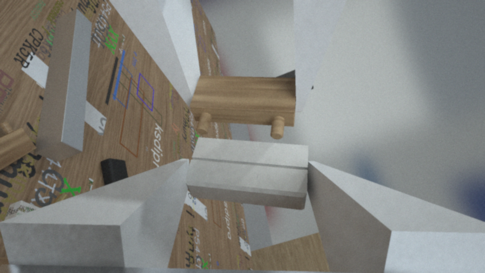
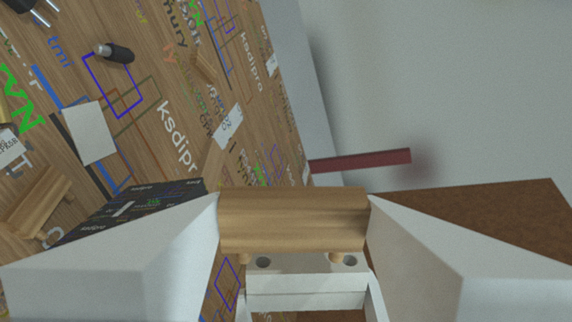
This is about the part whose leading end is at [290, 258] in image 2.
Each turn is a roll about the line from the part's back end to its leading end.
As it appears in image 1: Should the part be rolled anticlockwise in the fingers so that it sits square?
Yes
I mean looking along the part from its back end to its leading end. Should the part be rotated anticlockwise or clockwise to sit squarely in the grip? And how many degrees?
3° clockwise
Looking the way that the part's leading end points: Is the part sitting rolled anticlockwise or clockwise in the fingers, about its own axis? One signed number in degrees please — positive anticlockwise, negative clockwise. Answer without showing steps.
3
